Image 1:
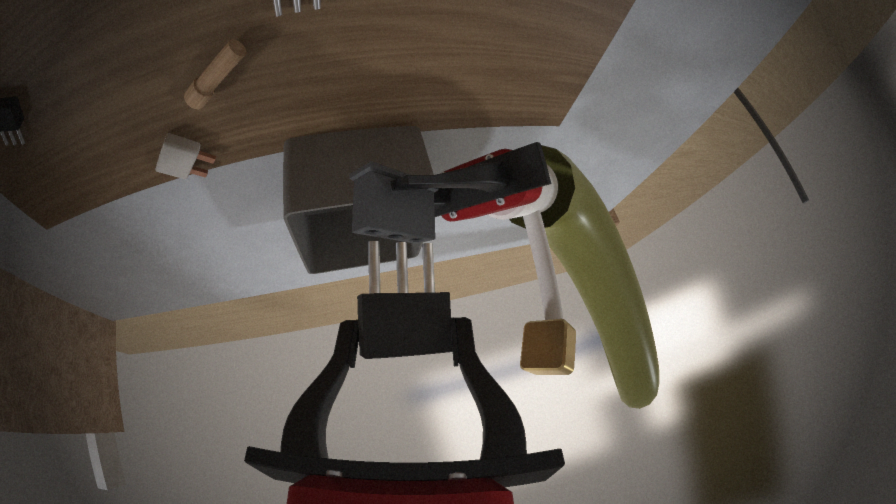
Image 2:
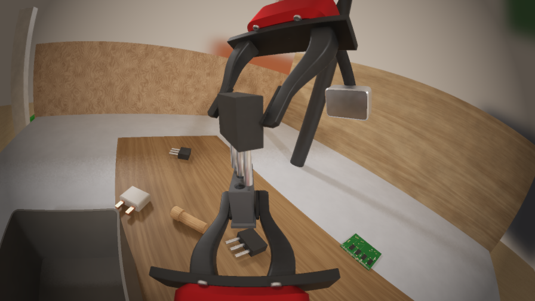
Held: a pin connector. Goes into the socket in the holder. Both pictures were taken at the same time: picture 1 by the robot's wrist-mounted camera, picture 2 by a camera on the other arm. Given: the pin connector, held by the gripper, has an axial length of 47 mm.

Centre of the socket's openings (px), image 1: (395, 236)
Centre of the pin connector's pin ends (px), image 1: (401, 243)
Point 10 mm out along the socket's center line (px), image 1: (396, 259)
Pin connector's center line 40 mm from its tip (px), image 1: (405, 337)
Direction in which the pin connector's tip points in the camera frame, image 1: [-0.06, -0.98, 0.19]
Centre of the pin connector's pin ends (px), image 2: (241, 174)
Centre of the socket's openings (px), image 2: (241, 175)
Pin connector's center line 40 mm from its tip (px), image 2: (237, 107)
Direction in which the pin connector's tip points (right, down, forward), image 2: [0.00, 0.93, 0.36]
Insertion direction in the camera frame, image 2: [0.03, 0.93, 0.36]
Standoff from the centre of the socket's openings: 2.5 mm
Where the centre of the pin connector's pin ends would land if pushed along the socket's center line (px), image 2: (241, 178)
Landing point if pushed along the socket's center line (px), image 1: (401, 237)
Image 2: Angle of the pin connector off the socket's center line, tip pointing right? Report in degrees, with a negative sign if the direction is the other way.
-1
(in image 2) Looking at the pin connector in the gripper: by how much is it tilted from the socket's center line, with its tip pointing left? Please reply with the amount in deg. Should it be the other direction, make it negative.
1
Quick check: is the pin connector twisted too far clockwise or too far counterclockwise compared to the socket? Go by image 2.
counterclockwise
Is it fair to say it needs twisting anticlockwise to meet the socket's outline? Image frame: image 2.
No
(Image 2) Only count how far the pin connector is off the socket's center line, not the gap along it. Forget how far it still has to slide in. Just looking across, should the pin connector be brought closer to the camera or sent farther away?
farther away
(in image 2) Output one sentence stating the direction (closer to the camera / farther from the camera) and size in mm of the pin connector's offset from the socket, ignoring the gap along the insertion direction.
The pin connector is 3.1 mm closer to the camera.
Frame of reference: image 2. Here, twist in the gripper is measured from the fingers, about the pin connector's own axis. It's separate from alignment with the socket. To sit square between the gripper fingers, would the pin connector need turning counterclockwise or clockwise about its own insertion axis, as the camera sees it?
Counterclockwise
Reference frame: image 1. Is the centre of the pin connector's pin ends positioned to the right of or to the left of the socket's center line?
Right
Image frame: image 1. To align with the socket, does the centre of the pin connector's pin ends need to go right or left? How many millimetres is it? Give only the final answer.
Left, 2.4 mm
